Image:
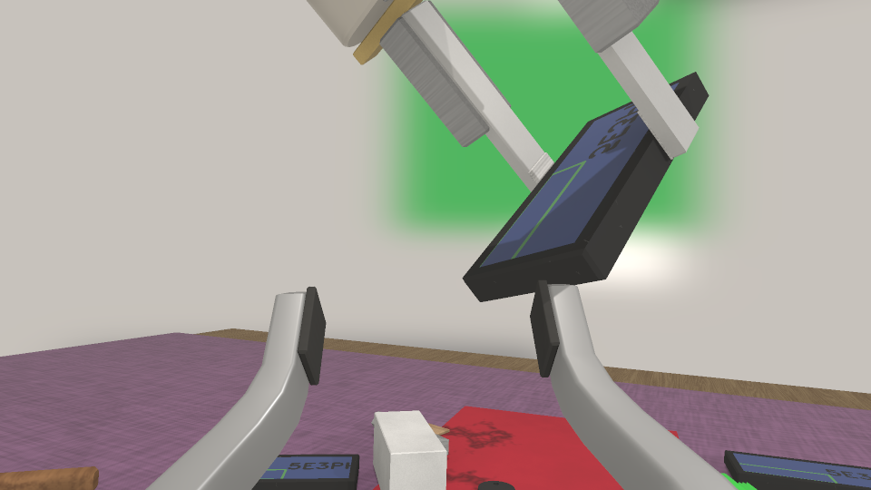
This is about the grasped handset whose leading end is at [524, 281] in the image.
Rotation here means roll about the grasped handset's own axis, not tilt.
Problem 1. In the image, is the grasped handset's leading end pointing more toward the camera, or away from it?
toward
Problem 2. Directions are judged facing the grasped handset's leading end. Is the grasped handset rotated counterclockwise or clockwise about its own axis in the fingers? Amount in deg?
clockwise, 5°
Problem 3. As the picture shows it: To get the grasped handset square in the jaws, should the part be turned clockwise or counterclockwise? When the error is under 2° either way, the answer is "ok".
counterclockwise
